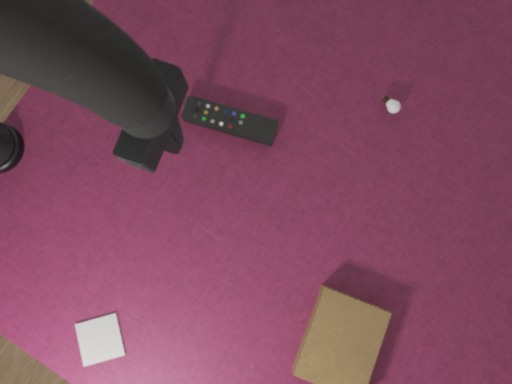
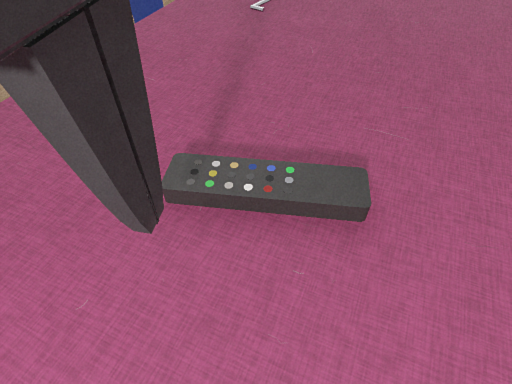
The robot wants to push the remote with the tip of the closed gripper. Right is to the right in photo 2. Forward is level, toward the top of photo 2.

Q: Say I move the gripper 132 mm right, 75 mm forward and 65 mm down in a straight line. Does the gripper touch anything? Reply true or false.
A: true
